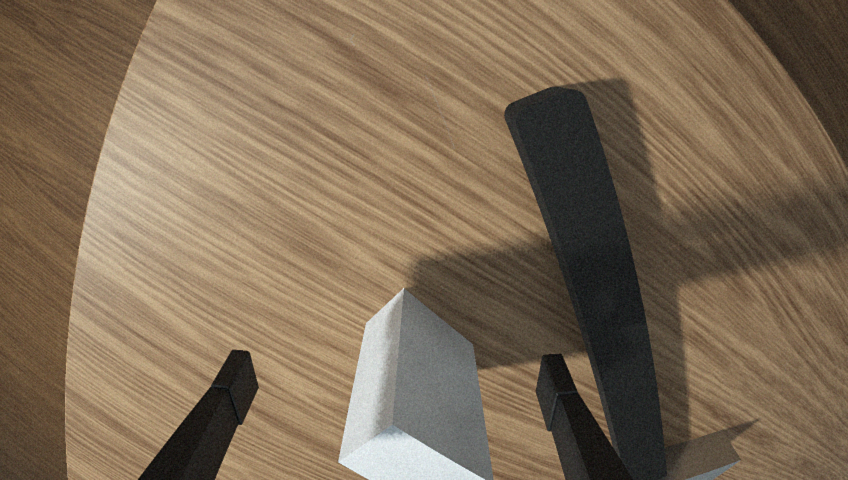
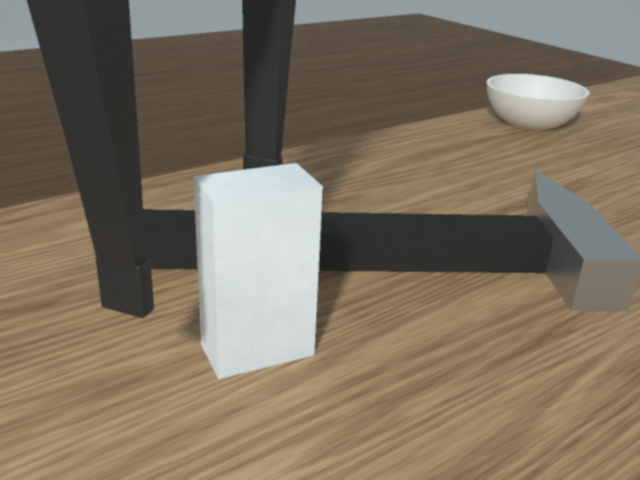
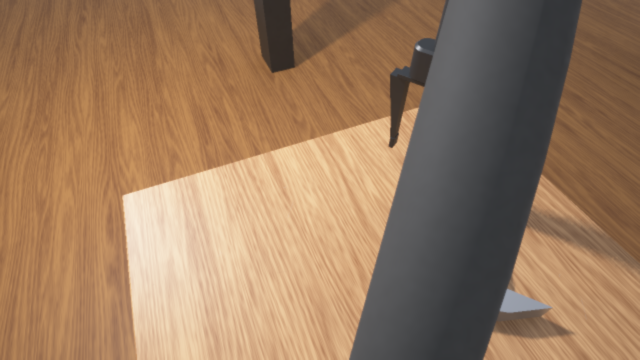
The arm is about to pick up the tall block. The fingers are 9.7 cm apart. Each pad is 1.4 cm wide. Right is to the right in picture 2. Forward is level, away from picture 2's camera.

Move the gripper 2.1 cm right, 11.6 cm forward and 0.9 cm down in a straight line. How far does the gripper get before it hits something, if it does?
About 4.8 cm
